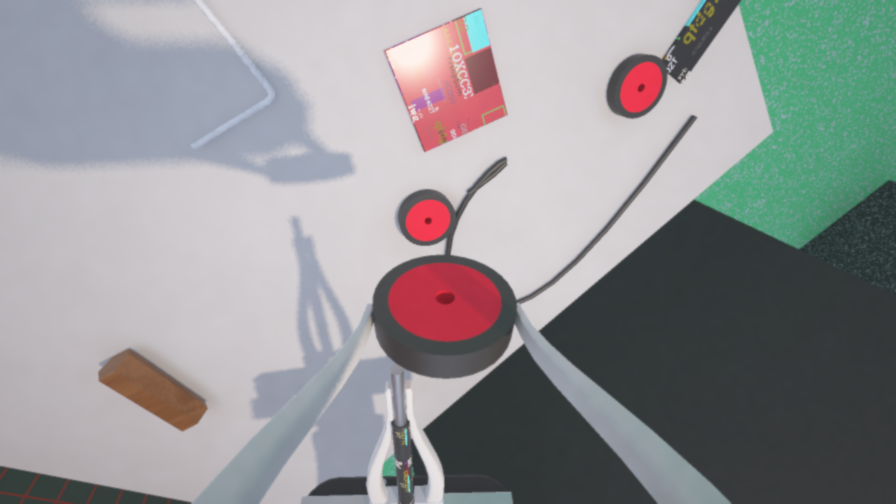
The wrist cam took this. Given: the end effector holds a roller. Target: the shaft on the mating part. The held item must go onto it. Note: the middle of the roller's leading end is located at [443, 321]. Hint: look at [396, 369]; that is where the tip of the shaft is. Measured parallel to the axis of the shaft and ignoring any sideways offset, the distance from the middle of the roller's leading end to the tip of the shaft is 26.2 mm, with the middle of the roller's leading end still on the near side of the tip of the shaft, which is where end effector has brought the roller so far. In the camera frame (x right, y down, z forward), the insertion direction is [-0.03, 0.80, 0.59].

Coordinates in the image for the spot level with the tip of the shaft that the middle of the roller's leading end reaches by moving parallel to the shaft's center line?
[441, 368]
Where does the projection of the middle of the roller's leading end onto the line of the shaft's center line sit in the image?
[393, 321]
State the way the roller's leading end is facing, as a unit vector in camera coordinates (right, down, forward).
[-0.04, 0.80, 0.59]
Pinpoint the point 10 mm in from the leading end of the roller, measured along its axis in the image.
[444, 300]
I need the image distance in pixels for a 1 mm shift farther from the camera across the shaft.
2.2
